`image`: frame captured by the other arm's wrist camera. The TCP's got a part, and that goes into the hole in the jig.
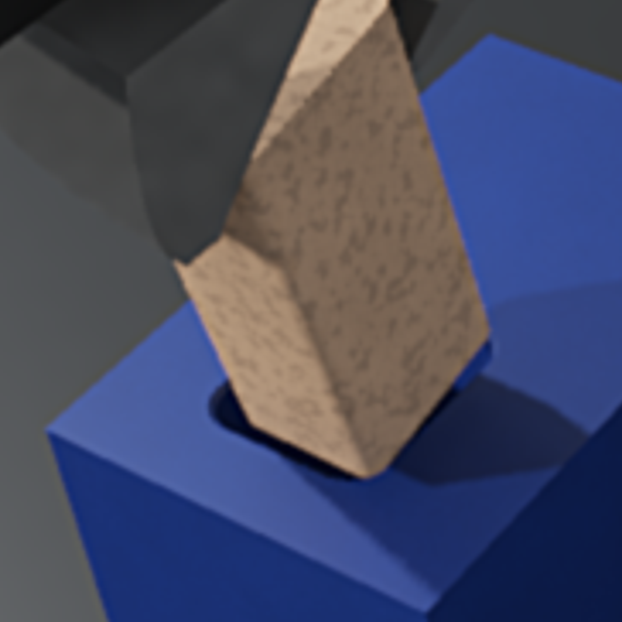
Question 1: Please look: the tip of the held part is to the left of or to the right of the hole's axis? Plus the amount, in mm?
Right, 1.8 mm
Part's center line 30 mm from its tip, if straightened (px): (333, 157)
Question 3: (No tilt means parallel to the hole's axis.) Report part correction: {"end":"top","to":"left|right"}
{"end":"top","to":"right"}
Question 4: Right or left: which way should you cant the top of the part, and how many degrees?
Right, 8 degrees
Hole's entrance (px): (354, 375)
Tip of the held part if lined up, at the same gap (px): (347, 336)
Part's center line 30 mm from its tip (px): (299, 193)
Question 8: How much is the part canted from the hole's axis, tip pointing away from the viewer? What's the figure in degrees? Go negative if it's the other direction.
+9
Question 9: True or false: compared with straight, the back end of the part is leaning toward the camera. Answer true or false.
true
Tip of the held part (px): (369, 371)
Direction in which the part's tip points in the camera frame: [0.15, 0.44, 0.88]
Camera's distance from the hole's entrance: 29.1 cm
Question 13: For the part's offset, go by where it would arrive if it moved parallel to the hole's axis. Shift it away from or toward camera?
Away
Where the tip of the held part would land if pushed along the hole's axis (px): (375, 410)
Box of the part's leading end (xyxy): [240, 266, 497, 482]
